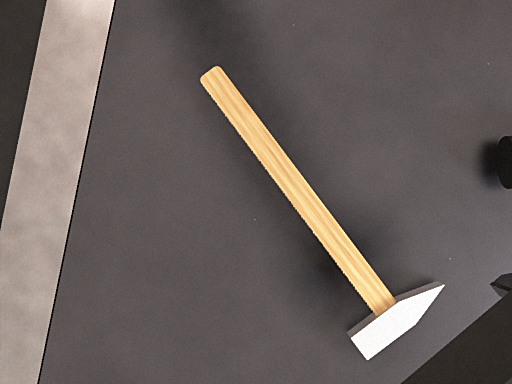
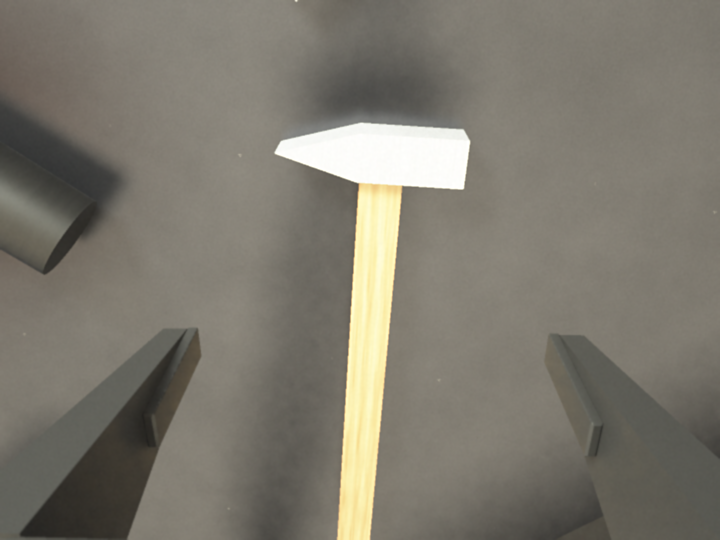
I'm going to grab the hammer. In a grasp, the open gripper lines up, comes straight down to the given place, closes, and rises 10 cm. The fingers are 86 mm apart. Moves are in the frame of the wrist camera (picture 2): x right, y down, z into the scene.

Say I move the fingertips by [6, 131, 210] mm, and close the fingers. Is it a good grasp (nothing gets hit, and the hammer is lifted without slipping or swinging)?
No.
